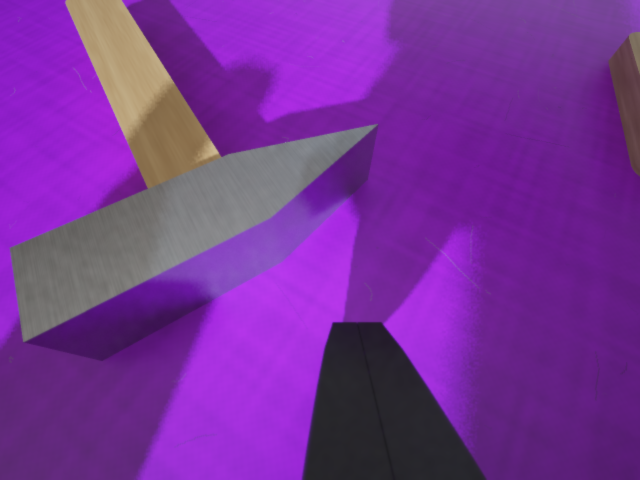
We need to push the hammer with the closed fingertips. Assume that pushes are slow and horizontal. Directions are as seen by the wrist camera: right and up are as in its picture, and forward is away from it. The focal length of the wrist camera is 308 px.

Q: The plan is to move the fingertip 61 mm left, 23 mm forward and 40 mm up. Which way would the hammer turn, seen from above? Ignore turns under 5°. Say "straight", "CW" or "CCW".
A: straight

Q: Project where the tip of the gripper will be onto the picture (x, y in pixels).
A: [186, 214]

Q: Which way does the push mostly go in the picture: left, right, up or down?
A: left

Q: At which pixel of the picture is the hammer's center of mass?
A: [198, 218]

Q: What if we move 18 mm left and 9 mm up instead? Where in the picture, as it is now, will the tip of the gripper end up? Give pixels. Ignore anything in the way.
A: [294, 312]

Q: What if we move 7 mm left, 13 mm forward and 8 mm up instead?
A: [331, 306]

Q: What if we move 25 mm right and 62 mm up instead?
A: [440, 136]

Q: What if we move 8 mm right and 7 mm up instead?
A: [383, 319]
